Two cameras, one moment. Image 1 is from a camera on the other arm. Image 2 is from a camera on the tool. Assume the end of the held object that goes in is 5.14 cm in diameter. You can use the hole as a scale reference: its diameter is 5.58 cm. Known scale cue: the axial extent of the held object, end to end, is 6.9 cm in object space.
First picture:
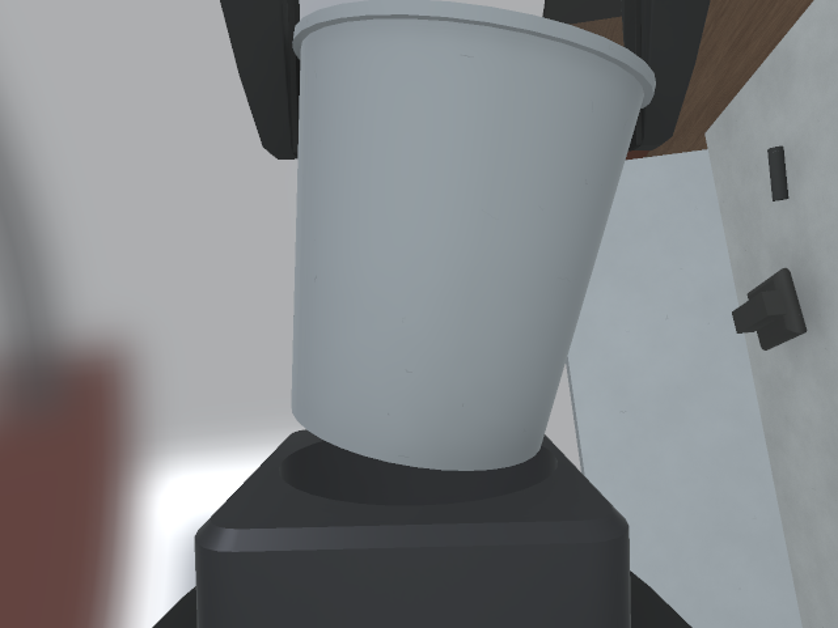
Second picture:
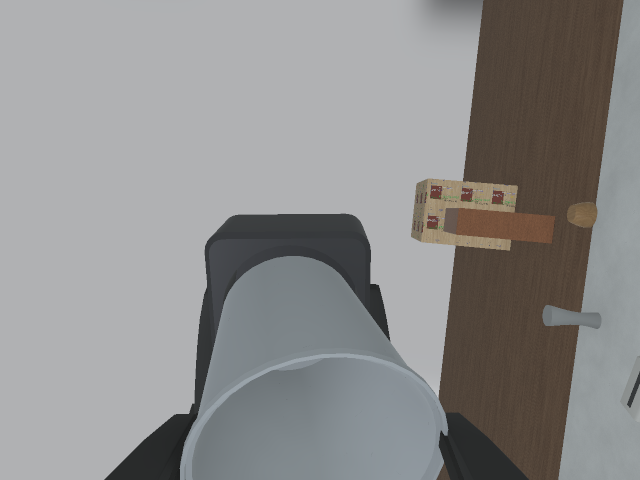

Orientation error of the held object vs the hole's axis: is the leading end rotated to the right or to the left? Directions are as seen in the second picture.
Left

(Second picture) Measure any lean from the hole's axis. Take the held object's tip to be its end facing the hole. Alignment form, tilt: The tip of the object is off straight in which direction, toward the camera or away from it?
The tip is off straight by 5° toward the camera.

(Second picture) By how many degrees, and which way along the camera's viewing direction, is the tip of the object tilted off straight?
5° toward the camera

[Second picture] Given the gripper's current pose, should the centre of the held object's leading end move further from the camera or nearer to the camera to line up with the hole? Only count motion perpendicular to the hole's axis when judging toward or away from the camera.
Further

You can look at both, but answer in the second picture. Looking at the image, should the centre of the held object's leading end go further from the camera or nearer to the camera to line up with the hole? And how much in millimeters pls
Further, 1.5 mm
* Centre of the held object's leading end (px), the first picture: [416, 416]
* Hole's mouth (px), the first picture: [418, 457]
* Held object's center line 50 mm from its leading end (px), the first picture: [455, 172]
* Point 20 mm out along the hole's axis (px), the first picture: [415, 360]
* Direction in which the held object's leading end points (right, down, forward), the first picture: [-0.15, 0.98, 0.15]
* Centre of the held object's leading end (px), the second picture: [289, 316]
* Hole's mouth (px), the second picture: [291, 311]
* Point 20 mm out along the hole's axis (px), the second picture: [287, 334]
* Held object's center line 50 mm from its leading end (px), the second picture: [309, 410]
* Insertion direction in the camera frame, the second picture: [0.00, -0.26, 0.96]
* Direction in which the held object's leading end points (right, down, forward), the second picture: [-0.17, -0.38, 0.91]
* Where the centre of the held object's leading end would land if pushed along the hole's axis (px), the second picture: [291, 307]
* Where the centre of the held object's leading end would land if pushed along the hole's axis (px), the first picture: [417, 455]
